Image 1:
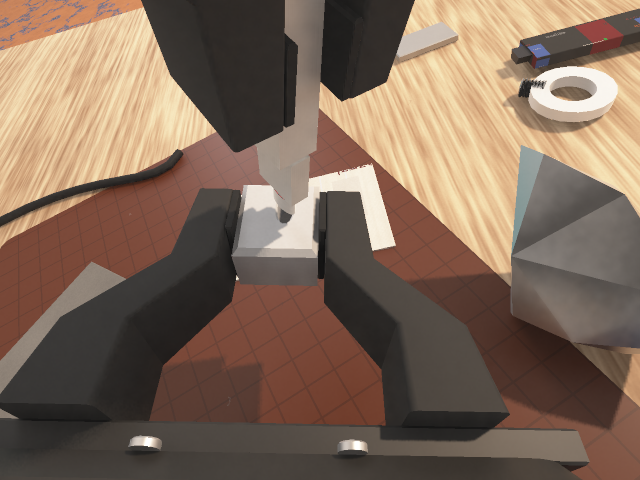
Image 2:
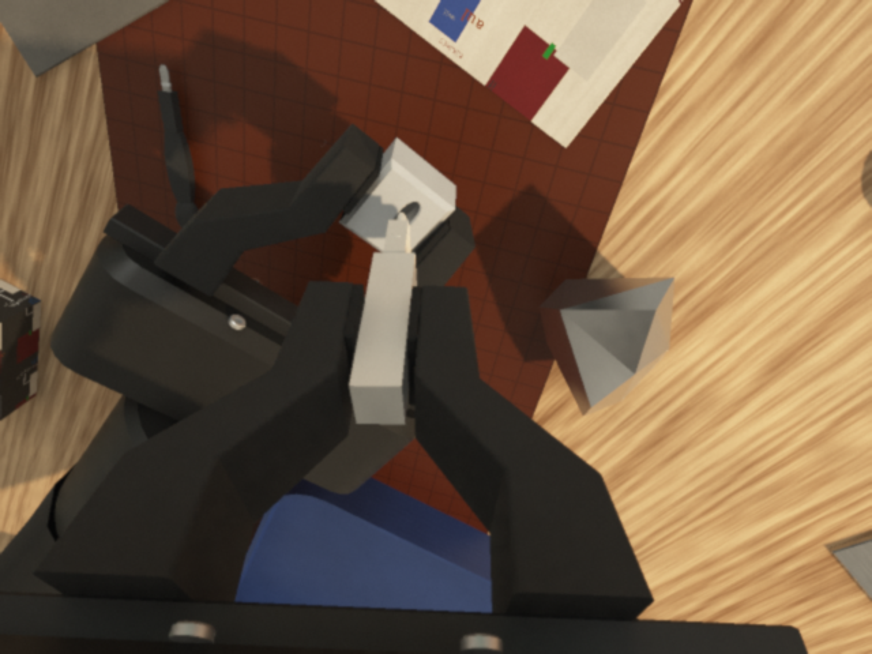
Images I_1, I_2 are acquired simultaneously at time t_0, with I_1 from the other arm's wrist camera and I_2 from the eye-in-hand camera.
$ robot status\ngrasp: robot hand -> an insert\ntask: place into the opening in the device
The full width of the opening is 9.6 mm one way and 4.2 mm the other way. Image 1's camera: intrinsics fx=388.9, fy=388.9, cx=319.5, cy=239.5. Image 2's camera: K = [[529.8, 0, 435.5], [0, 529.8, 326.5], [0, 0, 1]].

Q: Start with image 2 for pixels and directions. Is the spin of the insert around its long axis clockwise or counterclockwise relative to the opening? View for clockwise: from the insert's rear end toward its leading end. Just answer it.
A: counterclockwise
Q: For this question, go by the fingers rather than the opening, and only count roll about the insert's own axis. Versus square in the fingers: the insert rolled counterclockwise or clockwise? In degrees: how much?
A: counterclockwise, 2°
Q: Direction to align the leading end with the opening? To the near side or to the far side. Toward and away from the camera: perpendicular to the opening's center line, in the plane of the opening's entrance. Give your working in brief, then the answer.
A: Image 2: leading end at [402, 225], opening at [406, 215]
Image 1: leading end at [284, 204], opening at [285, 208]
Let g be the gap along the axis, d the offset away from image 2's camera, and s the offset to the right in image 2
s ≈ -0.7 mm
In image 2 it looks 2.7 mm out along the axis: 0.47 g + 0.88 d = 2.7
In image 1 it looks 1.0 mm out along the axis: 0.64 g - 0.71 d + 0.29 s = 1.0
Solving: g = 3.3 mm, d = 1.3 mm
Answer: near side
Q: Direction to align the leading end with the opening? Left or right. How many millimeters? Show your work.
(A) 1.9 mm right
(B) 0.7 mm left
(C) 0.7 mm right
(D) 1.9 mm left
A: Leading end at [402, 225], opening at [406, 215]
Gap along the axis ≈ 3.3 mm
Pushed straight in, it lands at [403, 219]
Its miss has a component of 2.6 px left
Scale that way ≈ 3.75 px/mm
Offset = 2.6 / 3.75 = 0.7 mm
Answer: C
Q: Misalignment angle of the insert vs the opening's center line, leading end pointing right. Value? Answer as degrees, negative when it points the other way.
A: -1
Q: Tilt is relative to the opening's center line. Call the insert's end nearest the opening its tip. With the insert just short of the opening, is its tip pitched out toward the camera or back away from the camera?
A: Out toward the camera
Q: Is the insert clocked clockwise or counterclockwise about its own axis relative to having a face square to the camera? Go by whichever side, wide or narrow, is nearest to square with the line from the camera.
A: counterclockwise
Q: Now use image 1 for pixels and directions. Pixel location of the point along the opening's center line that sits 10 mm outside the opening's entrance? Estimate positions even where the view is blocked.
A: [282, 181]
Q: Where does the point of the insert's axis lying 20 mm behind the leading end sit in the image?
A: [282, 146]
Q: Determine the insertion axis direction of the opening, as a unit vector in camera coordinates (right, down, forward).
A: [-0.02, 0.58, 0.82]
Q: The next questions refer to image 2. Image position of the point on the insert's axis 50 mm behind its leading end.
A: [383, 364]
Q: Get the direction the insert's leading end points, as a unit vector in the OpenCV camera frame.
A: [0.03, -0.68, 0.73]
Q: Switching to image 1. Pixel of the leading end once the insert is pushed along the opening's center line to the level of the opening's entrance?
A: [284, 212]
